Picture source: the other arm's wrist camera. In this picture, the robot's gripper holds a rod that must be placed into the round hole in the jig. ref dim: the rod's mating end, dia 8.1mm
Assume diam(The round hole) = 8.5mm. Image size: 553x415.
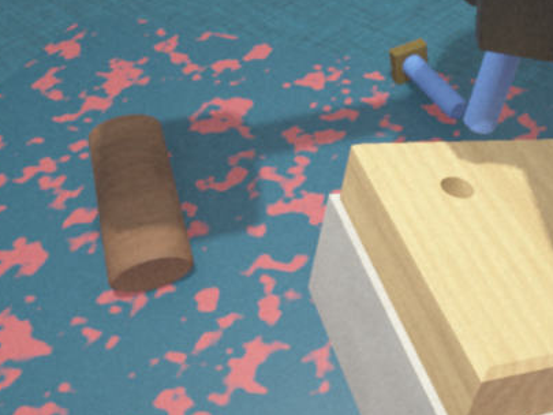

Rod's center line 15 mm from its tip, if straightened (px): [496, 73]
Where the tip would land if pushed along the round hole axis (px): [465, 164]
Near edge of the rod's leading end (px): [476, 132]
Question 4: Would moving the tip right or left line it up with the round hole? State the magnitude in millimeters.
Left, 0.1 mm
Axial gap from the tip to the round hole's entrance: 11.7 mm
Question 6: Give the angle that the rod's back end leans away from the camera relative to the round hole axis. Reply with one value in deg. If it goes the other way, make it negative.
-1
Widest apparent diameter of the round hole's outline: 35 px
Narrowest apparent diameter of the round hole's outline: 20 px
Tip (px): [478, 126]
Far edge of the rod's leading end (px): [480, 120]
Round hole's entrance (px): [457, 187]
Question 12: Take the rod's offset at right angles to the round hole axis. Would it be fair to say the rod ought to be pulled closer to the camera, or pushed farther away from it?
pulled
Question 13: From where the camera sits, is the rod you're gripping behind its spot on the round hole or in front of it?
Behind
